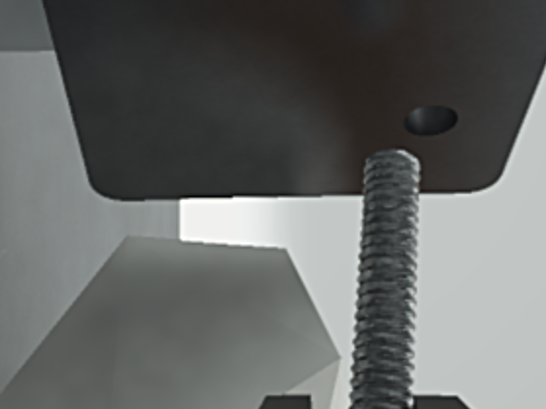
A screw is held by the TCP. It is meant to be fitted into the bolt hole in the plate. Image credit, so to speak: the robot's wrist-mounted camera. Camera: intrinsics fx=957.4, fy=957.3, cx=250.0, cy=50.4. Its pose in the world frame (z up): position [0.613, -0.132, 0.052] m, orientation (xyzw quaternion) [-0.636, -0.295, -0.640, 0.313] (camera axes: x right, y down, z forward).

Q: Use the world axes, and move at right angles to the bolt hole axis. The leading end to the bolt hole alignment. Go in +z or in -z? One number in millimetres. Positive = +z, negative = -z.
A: 6.7

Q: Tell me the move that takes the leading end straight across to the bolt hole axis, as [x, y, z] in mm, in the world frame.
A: [7.0, 1.6, 6.7]

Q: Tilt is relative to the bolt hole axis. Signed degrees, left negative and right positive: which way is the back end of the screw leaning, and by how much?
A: -9°

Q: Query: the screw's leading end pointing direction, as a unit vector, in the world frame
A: [-0.20, 0.97, 0.16]

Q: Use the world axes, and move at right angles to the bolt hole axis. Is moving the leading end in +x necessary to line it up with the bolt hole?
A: Yes

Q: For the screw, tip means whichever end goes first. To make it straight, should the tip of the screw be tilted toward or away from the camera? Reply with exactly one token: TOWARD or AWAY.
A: TOWARD

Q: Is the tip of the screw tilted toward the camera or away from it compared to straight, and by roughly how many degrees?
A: Away from the camera, 3°

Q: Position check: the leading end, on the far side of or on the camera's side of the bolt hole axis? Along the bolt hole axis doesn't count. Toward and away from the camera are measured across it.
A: Camera's side

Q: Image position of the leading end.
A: (392, 163)

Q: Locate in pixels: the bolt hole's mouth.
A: (430, 121)

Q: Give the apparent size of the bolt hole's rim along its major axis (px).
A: 55

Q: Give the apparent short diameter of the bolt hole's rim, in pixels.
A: 30

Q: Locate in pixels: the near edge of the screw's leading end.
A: (389, 148)

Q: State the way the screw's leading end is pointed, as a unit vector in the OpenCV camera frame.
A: [0.13, -0.77, 0.63]

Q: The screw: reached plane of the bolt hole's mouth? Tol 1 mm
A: No

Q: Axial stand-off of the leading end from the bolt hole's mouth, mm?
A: 10.2 mm

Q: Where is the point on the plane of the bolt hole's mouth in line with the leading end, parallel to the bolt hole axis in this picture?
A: (382, 86)
